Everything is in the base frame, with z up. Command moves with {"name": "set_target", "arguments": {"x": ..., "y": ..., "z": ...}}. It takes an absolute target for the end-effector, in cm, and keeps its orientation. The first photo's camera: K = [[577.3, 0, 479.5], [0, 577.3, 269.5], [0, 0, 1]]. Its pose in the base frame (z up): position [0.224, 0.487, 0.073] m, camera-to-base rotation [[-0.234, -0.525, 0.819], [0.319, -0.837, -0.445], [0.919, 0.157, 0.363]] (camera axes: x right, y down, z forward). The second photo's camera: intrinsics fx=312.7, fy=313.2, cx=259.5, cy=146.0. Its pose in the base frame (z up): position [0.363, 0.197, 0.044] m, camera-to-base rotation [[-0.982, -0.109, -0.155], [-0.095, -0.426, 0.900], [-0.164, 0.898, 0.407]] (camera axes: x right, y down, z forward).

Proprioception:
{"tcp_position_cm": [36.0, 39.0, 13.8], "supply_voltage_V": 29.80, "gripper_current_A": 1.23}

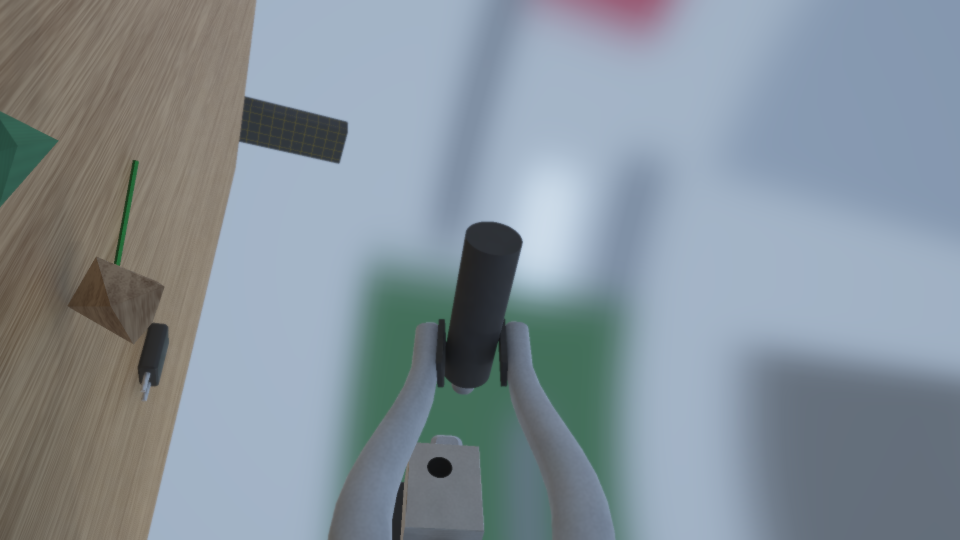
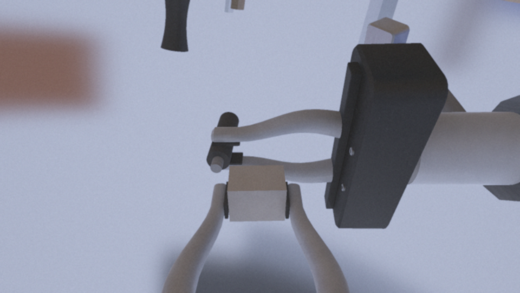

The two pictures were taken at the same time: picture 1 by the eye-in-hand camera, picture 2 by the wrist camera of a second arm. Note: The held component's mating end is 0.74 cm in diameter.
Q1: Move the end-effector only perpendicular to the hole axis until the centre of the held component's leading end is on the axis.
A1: {"name": "set_target", "arguments": {"x": 34.2, "y": 38.8, "z": 12.9}}
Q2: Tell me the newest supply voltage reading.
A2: 29.80 V
